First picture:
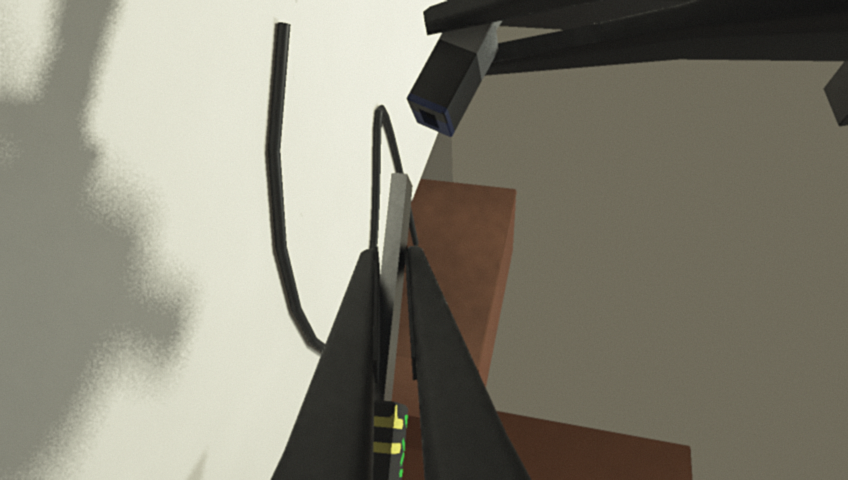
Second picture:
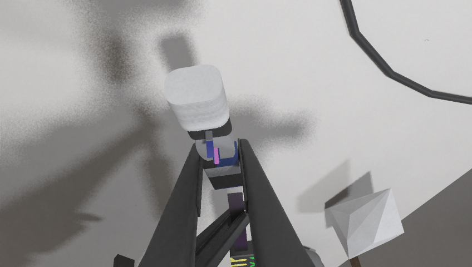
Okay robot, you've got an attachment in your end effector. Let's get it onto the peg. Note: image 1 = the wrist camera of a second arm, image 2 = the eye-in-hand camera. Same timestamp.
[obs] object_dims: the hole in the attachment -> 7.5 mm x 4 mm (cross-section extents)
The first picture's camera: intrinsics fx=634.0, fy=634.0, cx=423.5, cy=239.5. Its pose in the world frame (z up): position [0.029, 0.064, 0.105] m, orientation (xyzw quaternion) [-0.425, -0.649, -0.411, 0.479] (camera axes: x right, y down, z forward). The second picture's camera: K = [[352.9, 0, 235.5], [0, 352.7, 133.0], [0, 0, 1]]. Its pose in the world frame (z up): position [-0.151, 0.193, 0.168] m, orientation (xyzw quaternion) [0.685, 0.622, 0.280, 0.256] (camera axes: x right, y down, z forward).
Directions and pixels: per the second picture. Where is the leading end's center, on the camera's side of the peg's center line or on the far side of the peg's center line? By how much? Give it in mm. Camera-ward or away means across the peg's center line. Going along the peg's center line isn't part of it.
5.0 mm to the camera's side
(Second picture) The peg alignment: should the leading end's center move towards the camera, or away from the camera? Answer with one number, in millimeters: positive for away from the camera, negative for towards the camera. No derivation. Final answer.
+5.0
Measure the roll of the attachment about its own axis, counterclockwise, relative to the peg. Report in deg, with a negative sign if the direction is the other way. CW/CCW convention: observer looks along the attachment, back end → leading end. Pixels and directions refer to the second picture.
0
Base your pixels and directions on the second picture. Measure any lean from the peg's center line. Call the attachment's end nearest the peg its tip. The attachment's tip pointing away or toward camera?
away
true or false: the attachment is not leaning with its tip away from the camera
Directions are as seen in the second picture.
false
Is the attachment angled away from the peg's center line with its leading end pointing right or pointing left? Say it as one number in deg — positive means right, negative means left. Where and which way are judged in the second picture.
+5
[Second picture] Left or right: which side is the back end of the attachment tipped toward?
Left
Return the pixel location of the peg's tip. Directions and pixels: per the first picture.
(402, 179)
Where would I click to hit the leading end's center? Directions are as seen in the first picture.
(429, 119)
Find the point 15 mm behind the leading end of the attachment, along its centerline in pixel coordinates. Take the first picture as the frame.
(460, 61)
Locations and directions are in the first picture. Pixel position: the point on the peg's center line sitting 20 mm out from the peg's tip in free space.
(410, 98)
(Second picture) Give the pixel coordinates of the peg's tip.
(234, 189)
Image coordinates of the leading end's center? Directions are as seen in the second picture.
(228, 177)
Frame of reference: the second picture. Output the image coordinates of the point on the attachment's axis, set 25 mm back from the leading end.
(219, 153)
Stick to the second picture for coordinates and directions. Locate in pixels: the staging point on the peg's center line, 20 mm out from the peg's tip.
(230, 158)
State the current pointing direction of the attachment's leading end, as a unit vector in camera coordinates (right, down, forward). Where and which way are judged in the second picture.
[0.11, 0.45, 0.89]
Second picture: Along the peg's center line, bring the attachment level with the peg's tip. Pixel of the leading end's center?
(231, 198)
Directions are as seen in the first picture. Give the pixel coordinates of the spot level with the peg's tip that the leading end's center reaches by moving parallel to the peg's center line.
(423, 176)
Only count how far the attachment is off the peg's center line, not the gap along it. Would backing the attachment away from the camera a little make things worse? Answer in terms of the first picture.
No
